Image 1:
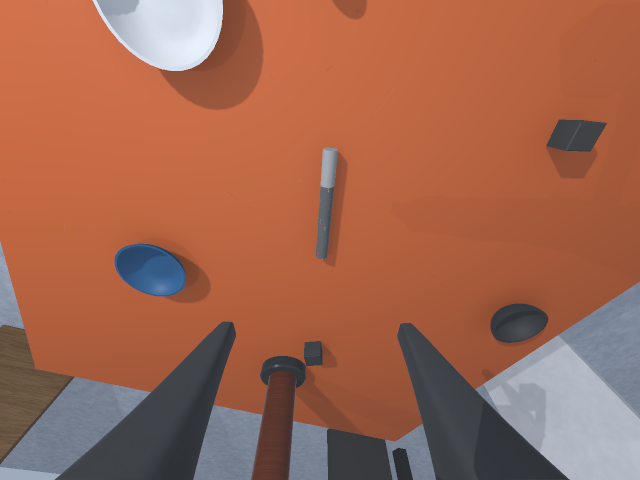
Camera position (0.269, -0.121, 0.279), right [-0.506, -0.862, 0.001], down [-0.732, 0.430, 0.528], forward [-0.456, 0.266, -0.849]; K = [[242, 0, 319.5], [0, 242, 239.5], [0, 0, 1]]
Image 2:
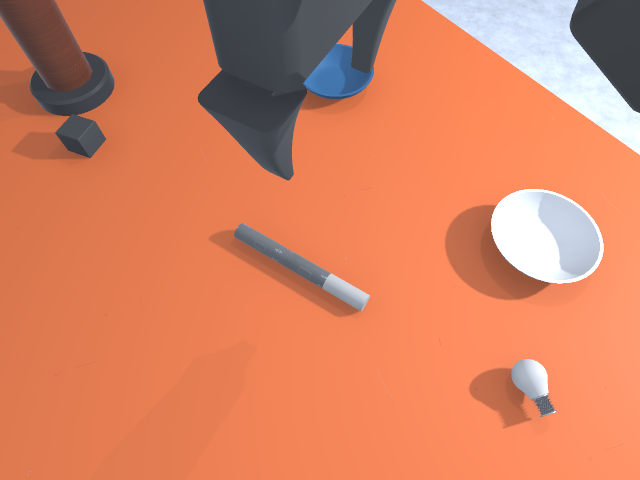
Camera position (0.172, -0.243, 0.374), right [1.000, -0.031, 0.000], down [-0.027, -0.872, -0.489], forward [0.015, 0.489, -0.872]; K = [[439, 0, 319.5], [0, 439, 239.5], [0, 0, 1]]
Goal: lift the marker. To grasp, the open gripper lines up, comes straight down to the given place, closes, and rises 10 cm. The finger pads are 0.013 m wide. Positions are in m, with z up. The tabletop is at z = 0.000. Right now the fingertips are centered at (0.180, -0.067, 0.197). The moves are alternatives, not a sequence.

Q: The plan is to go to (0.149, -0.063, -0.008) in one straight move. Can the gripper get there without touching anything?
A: No

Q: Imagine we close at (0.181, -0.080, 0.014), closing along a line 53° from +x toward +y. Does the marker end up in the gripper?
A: No.

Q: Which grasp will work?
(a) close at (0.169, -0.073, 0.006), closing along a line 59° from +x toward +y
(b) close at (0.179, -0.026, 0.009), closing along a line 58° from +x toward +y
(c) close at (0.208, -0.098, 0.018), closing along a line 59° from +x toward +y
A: (a)

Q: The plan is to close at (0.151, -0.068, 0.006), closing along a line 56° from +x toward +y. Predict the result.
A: It's held firmly, and lifts cleanly.

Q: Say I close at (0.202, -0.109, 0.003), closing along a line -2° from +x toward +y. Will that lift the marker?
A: No

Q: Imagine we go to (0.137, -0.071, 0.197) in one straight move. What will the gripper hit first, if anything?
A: Nothing

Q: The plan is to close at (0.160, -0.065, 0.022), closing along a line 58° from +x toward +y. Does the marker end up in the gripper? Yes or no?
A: No

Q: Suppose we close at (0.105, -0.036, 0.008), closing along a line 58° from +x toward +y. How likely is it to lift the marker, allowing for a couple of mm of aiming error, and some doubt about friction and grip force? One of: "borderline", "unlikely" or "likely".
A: likely

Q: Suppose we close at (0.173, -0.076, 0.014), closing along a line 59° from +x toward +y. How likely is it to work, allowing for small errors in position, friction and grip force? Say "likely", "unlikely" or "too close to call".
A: unlikely
